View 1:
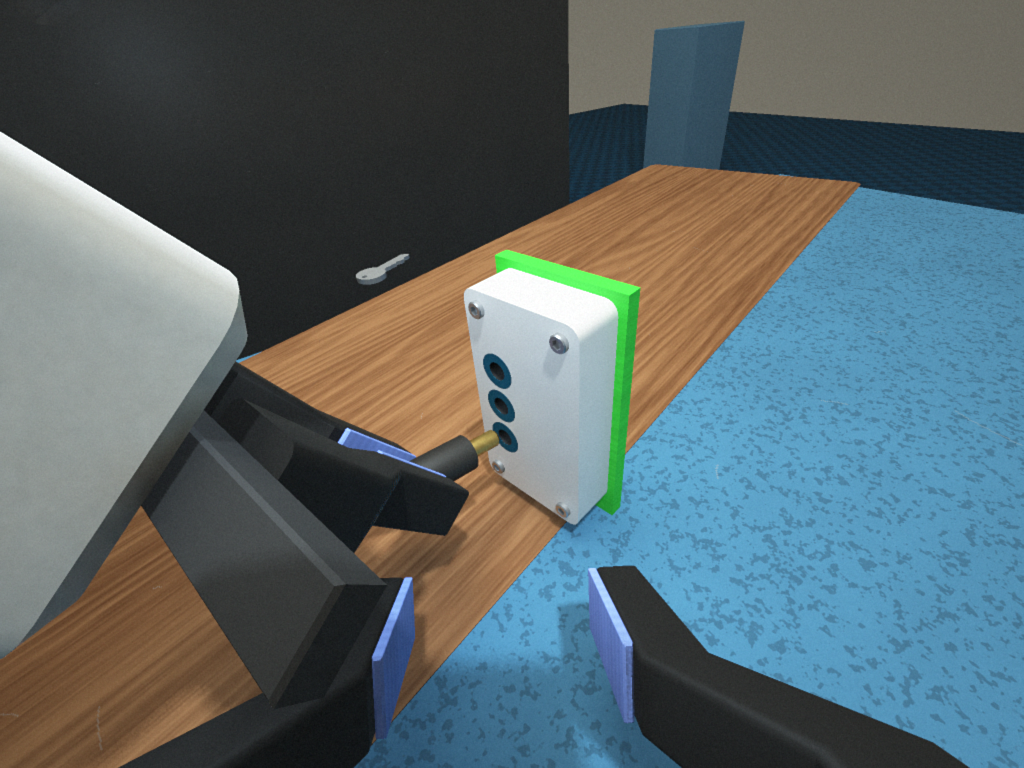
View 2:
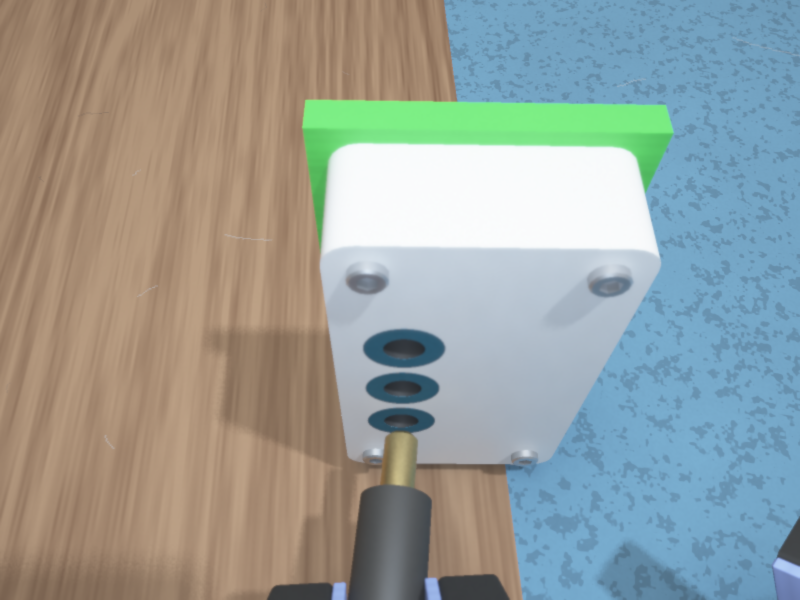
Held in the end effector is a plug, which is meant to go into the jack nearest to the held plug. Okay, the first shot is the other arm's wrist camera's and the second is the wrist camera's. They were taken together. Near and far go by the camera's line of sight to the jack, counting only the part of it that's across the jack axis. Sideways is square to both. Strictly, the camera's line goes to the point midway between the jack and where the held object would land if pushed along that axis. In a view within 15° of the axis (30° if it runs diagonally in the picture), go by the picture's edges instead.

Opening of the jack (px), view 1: (505, 437)
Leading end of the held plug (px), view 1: (495, 436)
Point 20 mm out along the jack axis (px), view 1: (458, 473)
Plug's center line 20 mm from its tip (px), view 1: (442, 465)
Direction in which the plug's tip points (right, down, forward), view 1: [0.75, -0.36, 0.56]
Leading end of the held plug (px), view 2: (401, 435)
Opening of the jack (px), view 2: (401, 420)
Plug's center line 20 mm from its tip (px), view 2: (390, 558)
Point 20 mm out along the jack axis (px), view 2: (400, 540)
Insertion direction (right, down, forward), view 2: [0.00, -0.85, 0.53]
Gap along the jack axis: 4 mm
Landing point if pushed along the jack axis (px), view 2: (401, 413)
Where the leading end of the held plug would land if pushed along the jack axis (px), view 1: (504, 429)
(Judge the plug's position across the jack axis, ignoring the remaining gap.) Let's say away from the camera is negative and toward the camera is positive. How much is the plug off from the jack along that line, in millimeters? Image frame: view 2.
+3 mm
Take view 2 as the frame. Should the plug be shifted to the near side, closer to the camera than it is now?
No
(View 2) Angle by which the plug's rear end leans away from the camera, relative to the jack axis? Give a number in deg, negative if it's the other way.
-6
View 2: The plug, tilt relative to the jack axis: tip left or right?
Right
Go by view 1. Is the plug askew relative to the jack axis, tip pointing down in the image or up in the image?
Down
